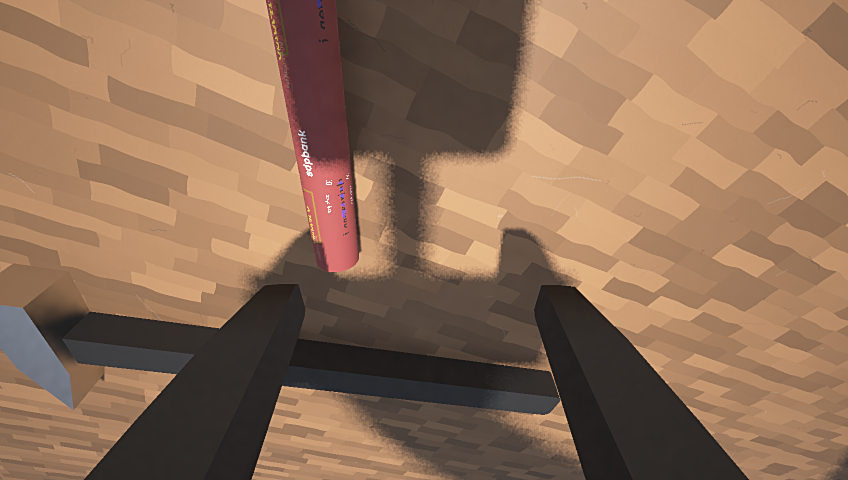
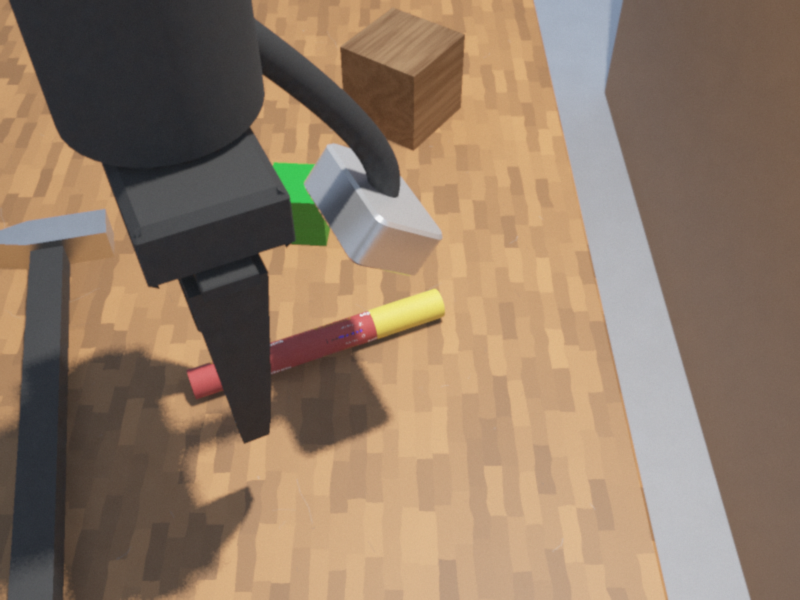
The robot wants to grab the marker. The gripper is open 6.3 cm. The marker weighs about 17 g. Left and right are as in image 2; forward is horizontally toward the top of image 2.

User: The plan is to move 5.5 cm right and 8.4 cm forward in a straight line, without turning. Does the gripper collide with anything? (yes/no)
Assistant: no
